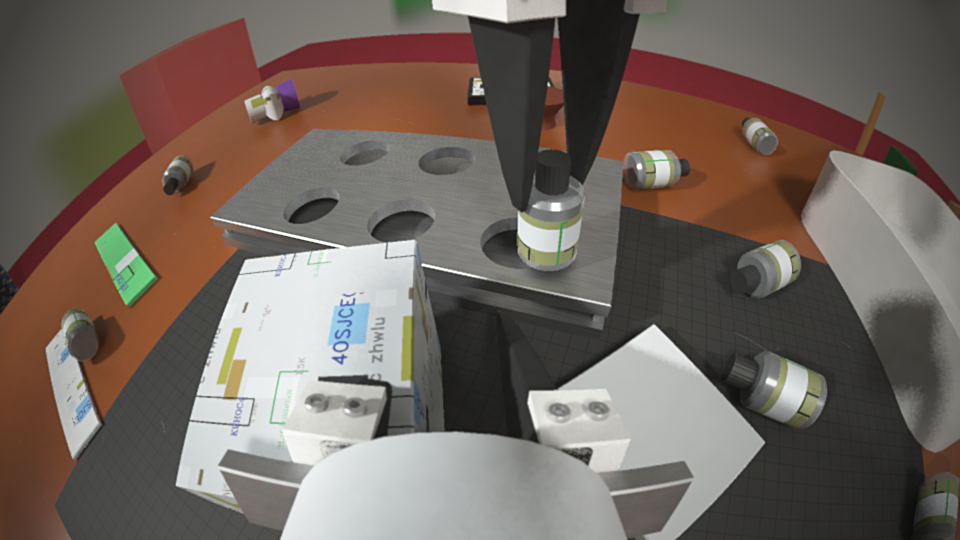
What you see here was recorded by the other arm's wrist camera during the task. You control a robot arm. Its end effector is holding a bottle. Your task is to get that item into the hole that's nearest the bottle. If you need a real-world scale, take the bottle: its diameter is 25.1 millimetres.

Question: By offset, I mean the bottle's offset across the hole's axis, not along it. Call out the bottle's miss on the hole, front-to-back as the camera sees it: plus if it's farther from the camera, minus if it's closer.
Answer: -7.7 mm
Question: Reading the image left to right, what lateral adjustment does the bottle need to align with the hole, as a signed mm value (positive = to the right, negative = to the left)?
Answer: -12.7 mm
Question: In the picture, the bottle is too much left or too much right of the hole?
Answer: Too much right
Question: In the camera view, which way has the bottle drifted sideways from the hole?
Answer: To the right
